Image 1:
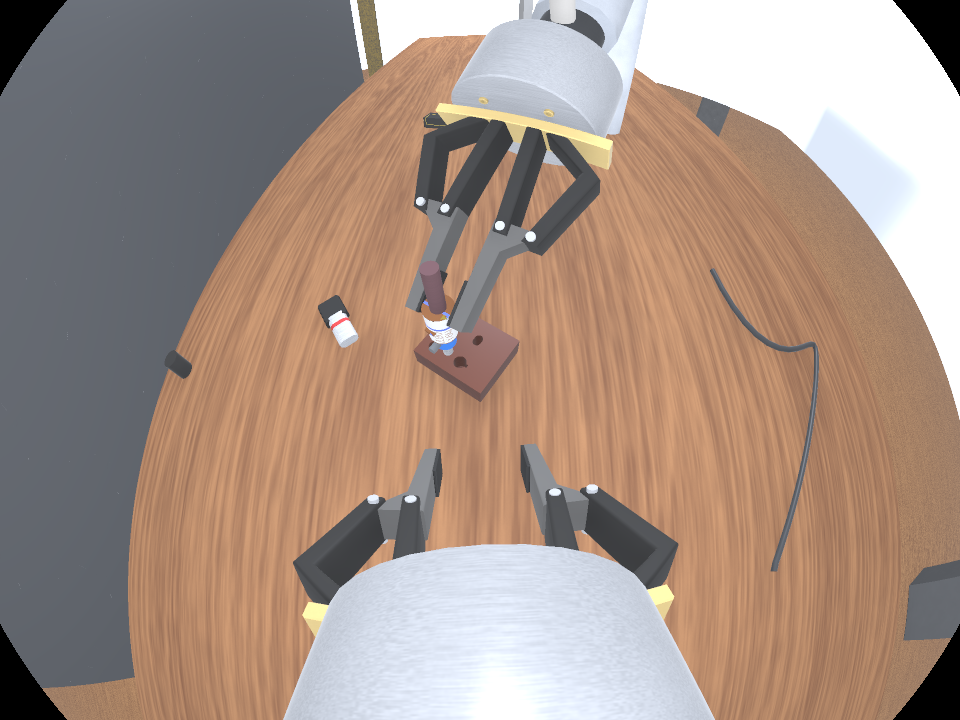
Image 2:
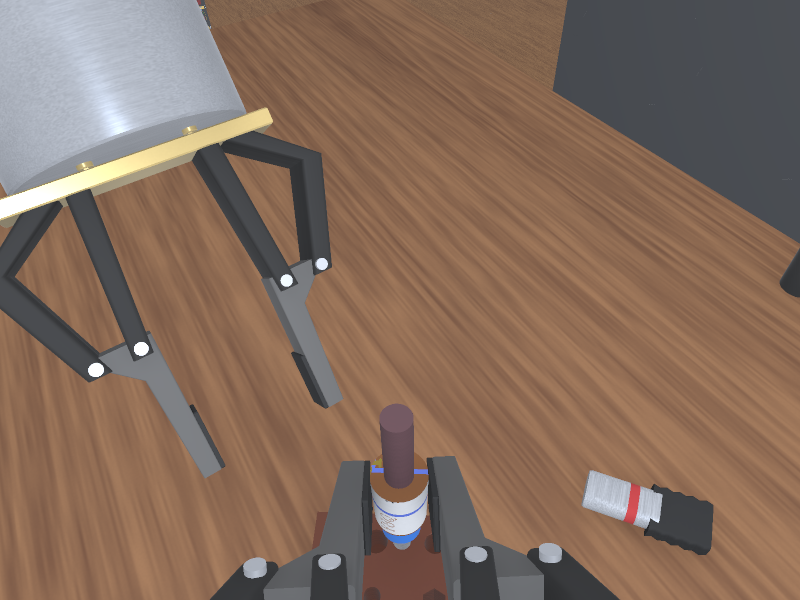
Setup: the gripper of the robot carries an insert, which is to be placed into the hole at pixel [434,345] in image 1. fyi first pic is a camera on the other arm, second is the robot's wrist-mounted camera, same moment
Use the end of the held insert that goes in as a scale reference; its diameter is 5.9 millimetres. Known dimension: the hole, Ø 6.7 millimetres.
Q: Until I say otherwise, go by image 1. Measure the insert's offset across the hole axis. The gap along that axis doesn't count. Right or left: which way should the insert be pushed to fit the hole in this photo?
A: It should be pushed to the left.
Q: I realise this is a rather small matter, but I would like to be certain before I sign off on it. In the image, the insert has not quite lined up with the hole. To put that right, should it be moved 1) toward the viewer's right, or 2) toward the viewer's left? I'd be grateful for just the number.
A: 2
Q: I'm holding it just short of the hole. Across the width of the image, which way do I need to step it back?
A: To the left.
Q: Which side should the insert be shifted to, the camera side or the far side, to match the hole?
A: The far side, 7.5 mm.
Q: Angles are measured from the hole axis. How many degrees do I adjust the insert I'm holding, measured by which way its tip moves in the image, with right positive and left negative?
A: -2°
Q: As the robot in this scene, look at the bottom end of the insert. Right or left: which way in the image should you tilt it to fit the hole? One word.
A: left
